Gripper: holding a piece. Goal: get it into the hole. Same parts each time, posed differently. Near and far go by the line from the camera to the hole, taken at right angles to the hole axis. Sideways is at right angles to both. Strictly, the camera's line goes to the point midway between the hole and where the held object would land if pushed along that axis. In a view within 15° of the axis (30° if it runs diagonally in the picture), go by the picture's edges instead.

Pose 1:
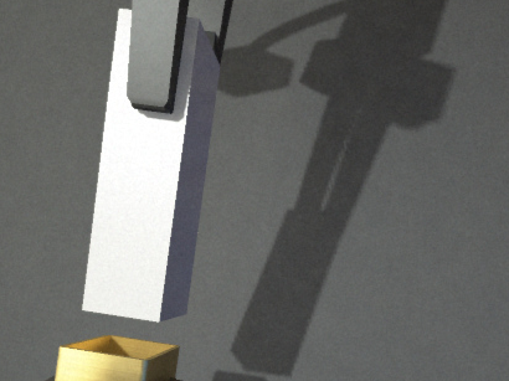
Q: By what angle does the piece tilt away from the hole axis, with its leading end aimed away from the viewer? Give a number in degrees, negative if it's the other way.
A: 1
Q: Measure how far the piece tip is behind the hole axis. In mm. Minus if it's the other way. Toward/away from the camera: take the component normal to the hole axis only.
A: 1
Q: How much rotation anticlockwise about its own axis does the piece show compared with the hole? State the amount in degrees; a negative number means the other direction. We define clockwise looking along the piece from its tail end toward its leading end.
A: 0
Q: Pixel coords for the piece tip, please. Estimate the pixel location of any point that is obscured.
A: (139, 312)

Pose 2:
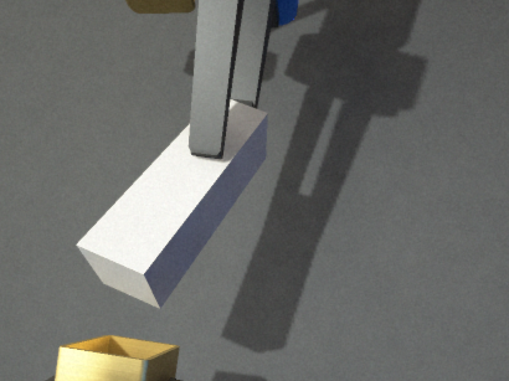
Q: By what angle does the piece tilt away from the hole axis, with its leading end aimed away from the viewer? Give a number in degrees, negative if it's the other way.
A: -22
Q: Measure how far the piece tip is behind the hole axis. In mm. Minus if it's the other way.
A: 4
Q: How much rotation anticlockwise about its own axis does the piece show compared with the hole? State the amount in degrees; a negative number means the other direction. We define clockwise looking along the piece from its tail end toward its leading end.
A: 0
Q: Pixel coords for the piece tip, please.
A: (121, 279)

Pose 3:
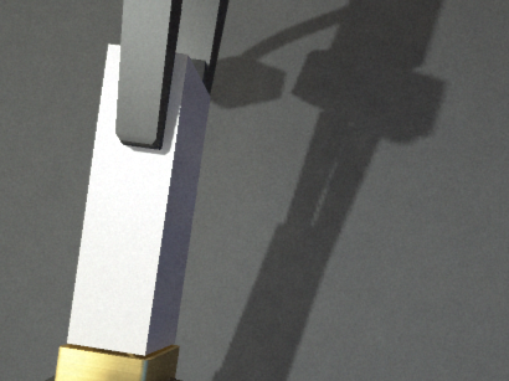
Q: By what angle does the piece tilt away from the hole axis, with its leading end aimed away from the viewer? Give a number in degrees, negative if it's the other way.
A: 0
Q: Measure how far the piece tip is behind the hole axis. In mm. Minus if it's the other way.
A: 0
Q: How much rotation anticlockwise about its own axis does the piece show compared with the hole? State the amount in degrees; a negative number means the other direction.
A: 0
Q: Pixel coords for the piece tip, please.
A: (126, 343)

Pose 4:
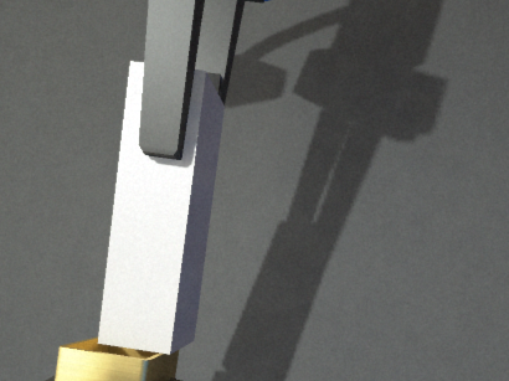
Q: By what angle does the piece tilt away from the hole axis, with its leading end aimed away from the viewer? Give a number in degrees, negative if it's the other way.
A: 2
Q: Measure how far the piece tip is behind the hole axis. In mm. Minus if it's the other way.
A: 6
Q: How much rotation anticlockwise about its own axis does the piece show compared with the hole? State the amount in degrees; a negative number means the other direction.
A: 0
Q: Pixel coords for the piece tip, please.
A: (150, 342)

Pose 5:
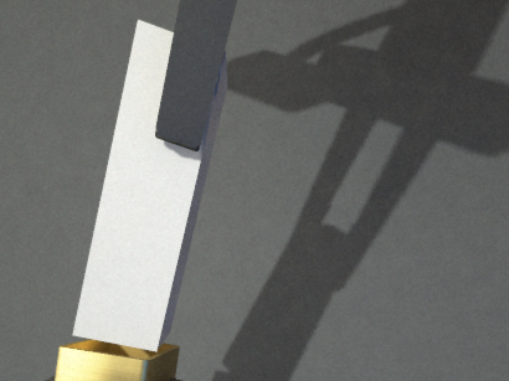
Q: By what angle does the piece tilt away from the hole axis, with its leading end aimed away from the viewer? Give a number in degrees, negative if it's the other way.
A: 7
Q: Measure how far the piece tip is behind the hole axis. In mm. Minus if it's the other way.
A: 0
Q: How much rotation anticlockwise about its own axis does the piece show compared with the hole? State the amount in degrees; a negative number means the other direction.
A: 13
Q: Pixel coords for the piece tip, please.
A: (127, 333)

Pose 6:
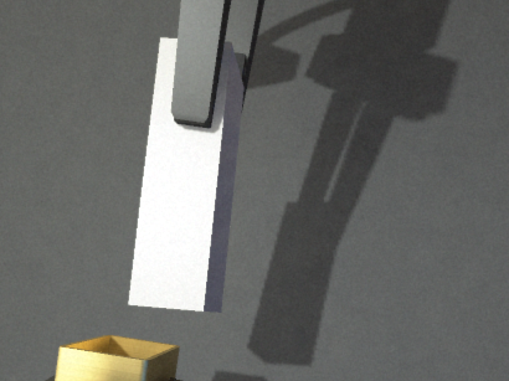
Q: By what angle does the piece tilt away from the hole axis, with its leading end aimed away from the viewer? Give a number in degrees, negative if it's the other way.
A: -6
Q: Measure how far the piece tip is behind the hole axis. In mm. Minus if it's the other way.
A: 1
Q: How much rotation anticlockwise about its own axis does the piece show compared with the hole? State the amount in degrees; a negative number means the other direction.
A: 0
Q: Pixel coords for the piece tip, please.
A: (179, 309)

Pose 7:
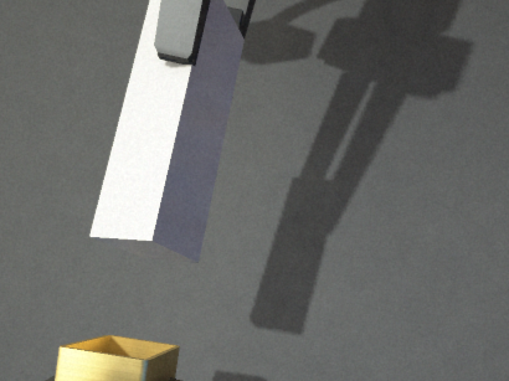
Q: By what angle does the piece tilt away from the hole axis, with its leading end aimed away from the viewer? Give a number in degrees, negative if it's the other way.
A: -9
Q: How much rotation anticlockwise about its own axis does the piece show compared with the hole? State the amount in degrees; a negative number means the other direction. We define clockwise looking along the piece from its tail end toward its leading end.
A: -18
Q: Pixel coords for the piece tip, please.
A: (147, 250)
